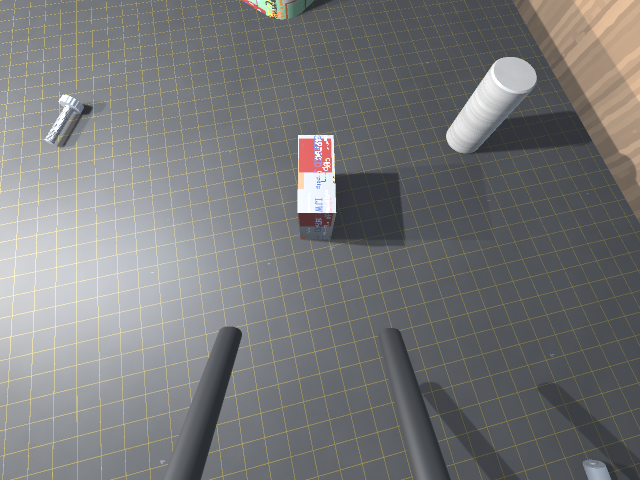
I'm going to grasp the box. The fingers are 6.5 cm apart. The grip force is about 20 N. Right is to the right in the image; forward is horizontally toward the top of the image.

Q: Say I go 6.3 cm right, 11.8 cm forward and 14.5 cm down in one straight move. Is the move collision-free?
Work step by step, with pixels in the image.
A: Path of the gripper's tip: [310, 332] to [370, 216]
Height above the table: 12.5 cm to -2.0 cm
After 13.9 cm, a finger hits the box at [317, 230].
Answer: No
